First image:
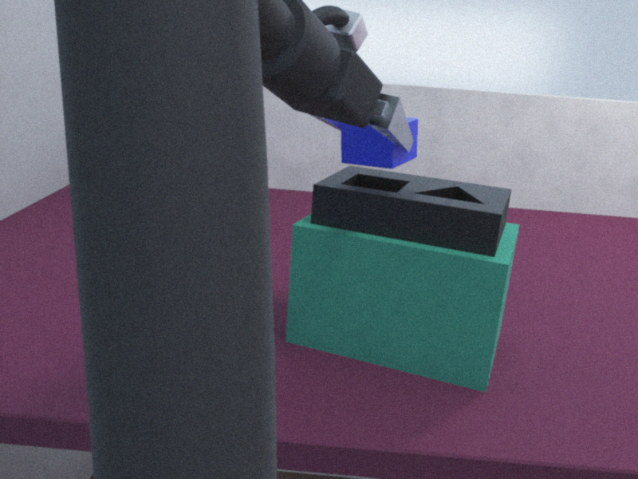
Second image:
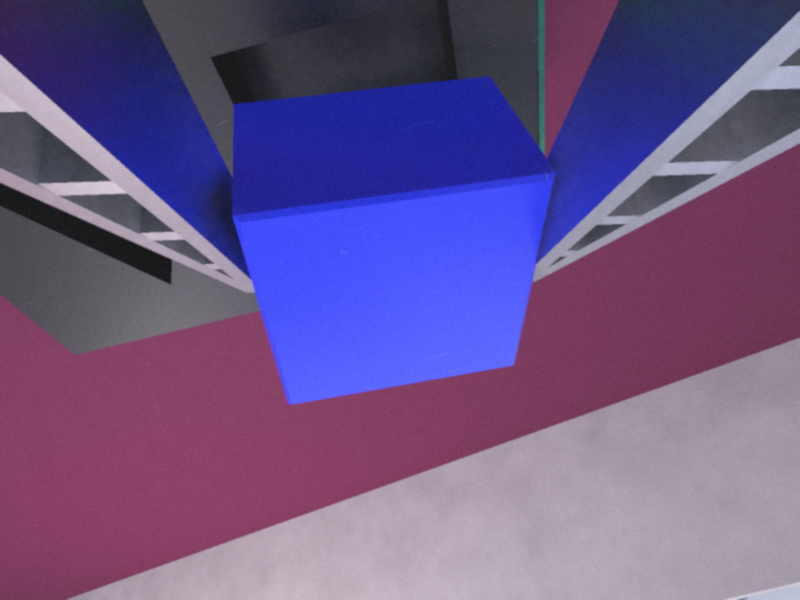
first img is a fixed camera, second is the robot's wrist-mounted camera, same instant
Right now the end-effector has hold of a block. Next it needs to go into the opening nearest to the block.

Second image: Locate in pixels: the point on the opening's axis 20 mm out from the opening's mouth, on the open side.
x=365, y=174
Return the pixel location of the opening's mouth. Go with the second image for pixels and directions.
x=358, y=128
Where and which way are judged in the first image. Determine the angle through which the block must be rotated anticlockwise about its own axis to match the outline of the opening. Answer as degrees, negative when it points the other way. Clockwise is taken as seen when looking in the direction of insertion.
11
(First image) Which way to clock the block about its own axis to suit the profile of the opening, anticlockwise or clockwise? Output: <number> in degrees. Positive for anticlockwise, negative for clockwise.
11
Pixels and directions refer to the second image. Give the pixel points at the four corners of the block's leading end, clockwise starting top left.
x=239, y=105, x=484, y=78, x=467, y=257, x=282, y=285
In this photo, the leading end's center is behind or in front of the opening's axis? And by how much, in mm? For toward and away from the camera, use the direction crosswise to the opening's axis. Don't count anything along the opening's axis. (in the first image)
Behind, 5.2 mm
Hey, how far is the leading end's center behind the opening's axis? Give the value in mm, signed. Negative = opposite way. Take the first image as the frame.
5.2
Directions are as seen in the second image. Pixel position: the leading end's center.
x=371, y=194
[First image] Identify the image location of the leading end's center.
x=379, y=160
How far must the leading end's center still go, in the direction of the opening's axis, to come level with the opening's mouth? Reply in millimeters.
21.6 mm
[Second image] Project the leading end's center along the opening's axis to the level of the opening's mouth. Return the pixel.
x=363, y=144
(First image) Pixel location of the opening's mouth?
x=376, y=182
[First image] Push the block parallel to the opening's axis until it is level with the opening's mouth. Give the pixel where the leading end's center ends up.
x=377, y=181
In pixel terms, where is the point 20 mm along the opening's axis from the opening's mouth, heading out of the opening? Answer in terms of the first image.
x=378, y=163
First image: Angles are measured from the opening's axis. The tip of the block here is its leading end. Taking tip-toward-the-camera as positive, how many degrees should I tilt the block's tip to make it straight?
2 degrees
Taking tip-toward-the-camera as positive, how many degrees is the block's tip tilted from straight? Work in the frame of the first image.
-2 degrees
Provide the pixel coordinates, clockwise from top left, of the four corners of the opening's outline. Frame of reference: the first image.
x=340, y=183, x=357, y=173, x=410, y=181, x=396, y=192
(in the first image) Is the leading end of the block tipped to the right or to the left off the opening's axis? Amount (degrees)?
Right, 5 deg
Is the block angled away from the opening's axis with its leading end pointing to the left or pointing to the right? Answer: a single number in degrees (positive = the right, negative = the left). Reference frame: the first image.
5
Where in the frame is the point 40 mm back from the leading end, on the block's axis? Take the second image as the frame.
x=403, y=307
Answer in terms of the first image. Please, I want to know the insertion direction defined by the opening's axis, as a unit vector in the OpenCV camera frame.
[-0.07, 0.95, 0.32]
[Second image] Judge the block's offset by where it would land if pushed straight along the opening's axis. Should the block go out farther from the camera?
No
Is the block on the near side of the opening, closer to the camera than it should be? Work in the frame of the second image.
No
